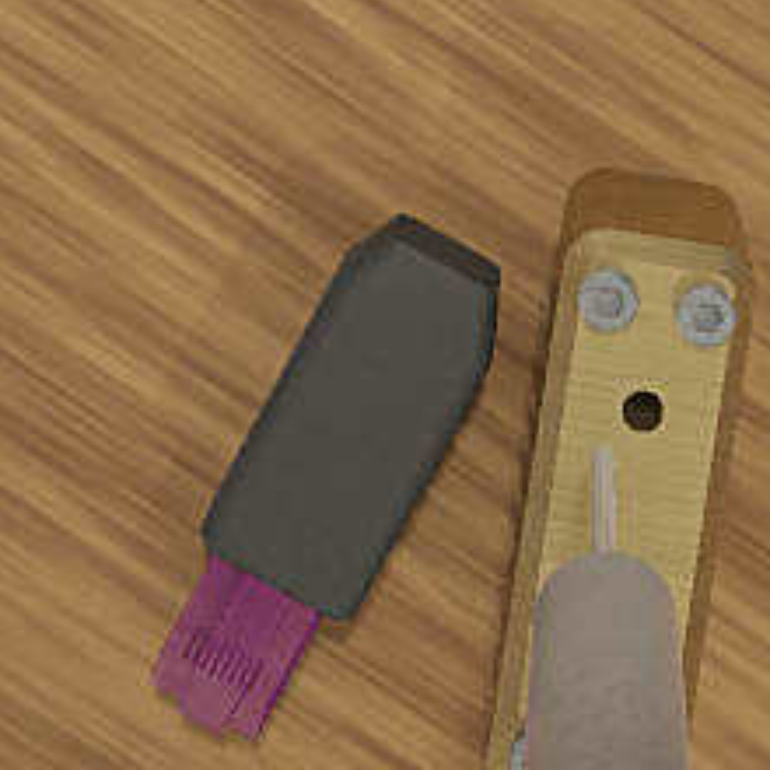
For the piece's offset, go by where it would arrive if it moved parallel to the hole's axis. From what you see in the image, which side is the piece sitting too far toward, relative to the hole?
The left
